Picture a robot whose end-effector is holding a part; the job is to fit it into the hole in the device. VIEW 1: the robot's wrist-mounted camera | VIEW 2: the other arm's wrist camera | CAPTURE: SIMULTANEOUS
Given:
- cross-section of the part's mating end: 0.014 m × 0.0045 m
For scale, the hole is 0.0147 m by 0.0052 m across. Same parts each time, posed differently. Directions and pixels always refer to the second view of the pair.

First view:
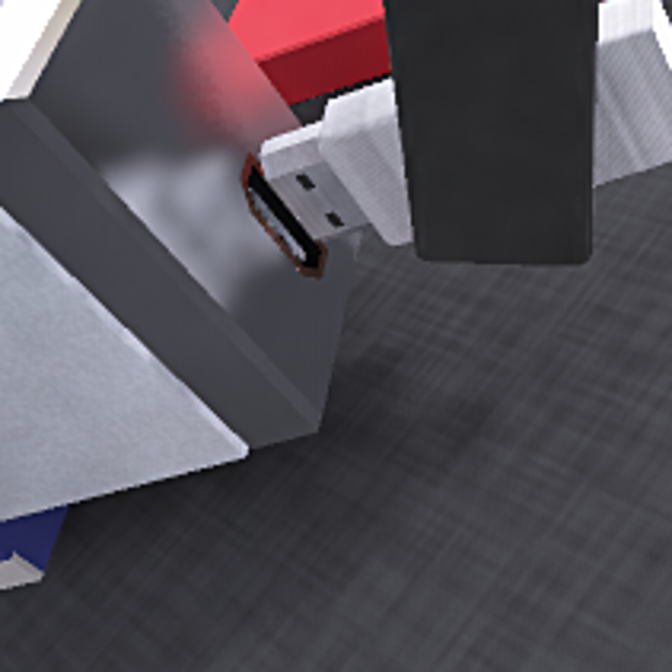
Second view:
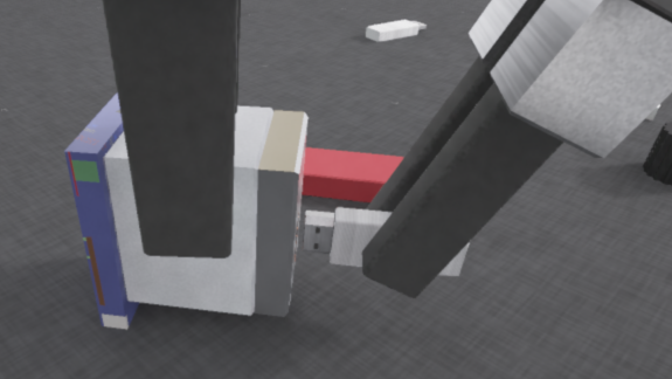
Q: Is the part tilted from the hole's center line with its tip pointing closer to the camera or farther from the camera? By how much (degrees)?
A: 1 deg farther
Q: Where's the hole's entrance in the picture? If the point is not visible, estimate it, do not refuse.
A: (296, 239)

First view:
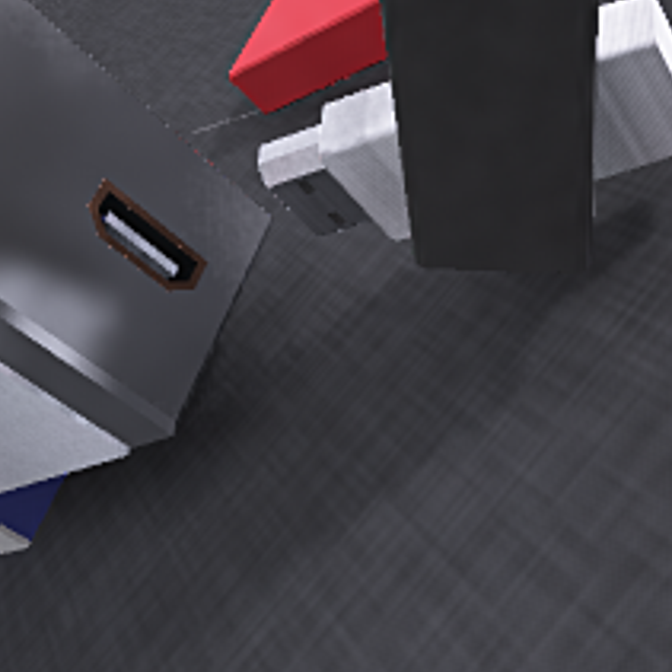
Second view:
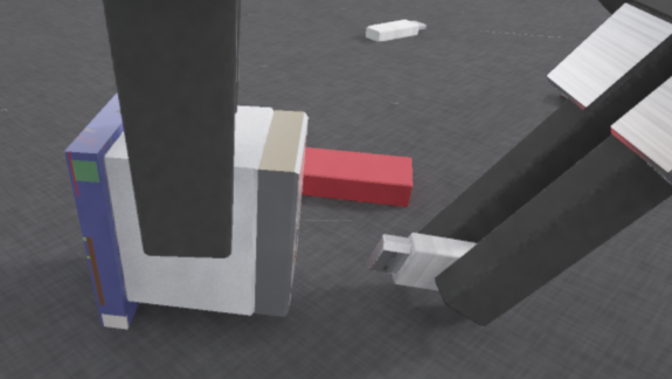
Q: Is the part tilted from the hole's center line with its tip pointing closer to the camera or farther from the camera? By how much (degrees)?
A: 15 deg closer
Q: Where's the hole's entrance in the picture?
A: (296, 239)

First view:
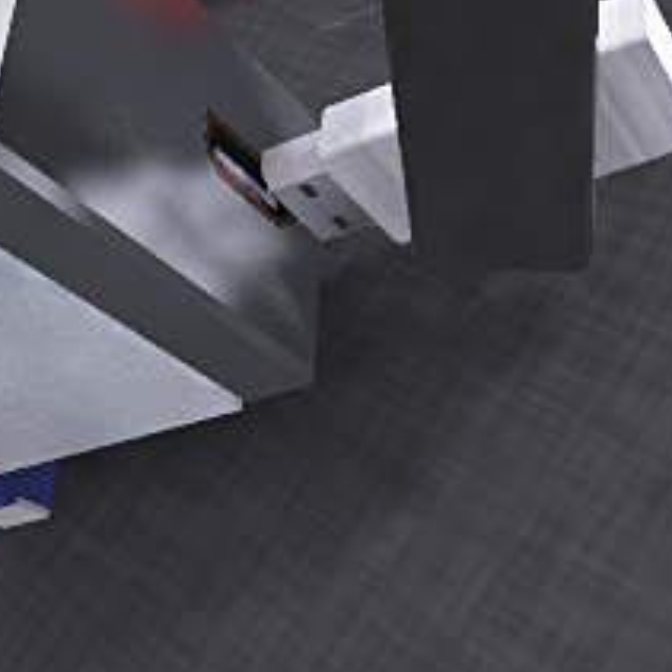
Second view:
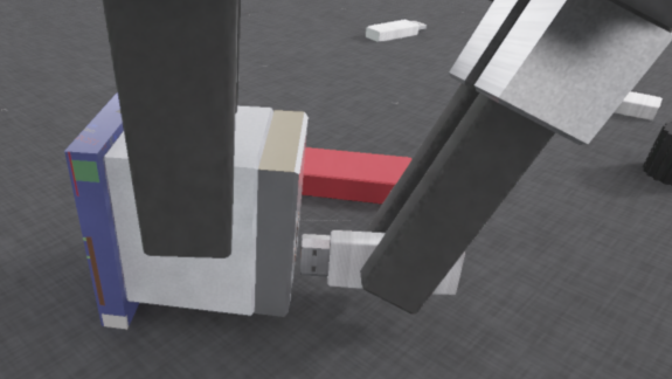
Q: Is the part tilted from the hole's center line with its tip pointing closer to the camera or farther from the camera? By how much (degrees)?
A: 1 deg farther
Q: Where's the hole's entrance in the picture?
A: (296, 239)
